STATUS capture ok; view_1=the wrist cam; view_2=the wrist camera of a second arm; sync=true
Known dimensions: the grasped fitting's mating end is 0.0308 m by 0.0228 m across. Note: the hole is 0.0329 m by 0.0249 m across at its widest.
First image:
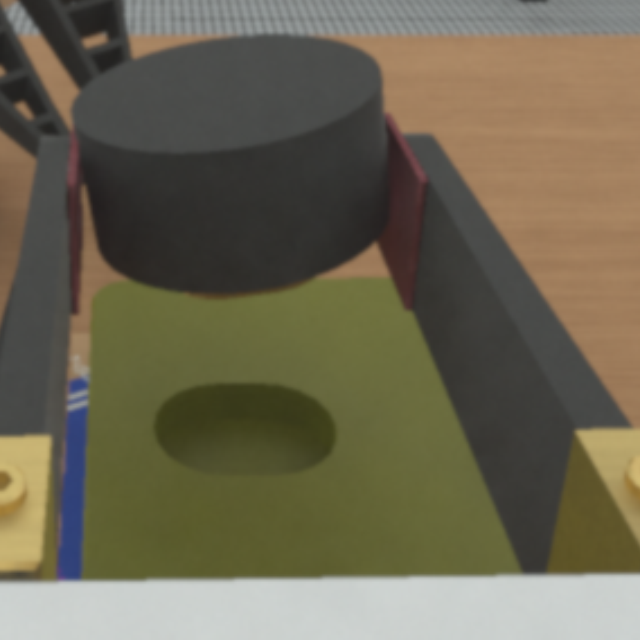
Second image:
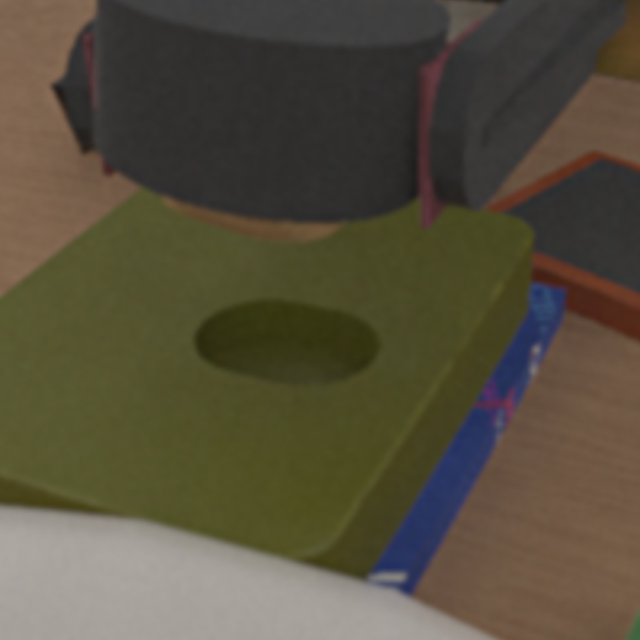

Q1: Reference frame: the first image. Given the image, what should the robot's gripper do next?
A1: Tilt the grasped fitting's top 8 deg to the right and 3 deg further from the camera, pivoting on its lower end. Shift the grasped fitting 1 mm to the right and 8 mm nearer to the camera. Then slide it straight in.
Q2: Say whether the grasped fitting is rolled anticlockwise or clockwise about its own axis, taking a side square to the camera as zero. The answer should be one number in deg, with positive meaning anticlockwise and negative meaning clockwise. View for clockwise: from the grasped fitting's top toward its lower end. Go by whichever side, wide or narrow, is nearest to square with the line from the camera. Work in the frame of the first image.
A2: 2
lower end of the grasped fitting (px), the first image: (246, 259)
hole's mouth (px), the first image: (244, 426)
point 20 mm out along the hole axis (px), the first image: (249, 334)
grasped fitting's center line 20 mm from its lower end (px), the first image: (233, 160)
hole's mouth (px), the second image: (286, 340)
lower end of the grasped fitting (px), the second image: (253, 199)
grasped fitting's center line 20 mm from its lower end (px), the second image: (263, 78)
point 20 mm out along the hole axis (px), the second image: (279, 236)
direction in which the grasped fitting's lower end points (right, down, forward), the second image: [-0.04, 0.74, 0.67]
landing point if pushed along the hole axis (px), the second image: (265, 363)
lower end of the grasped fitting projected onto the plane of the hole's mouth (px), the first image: (240, 398)
